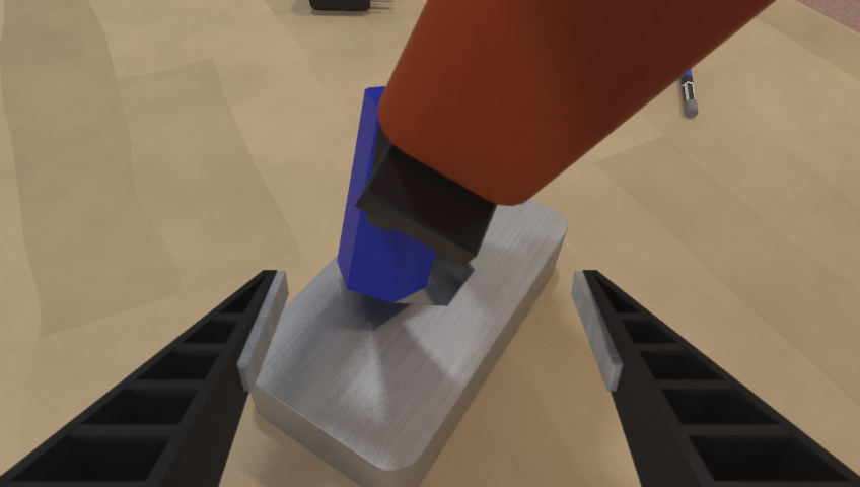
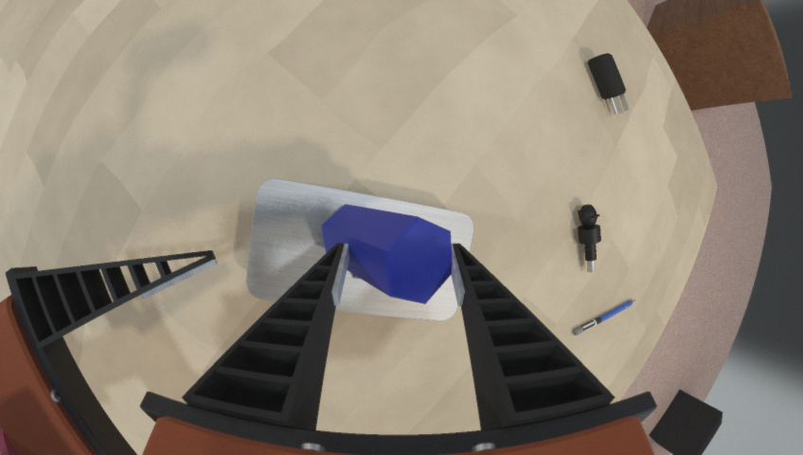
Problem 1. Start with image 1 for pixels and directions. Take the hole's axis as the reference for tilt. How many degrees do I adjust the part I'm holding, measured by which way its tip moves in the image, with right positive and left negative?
10.2°

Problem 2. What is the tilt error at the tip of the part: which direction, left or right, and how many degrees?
Left, 10.2°

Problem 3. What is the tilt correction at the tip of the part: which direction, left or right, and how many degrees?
Right, 10.2°

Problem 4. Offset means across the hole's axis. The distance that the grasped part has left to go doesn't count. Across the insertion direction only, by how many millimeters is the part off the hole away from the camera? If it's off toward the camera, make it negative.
-10 mm

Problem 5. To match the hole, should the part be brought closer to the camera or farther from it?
Farther

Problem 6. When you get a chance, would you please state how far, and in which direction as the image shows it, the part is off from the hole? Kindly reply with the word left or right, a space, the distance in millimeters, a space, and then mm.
left 15 mm

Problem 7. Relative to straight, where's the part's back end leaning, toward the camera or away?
It's leaning away from the camera.

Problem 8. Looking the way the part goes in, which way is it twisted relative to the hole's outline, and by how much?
Clockwise, 11.0°

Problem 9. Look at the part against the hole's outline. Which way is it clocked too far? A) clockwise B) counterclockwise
A
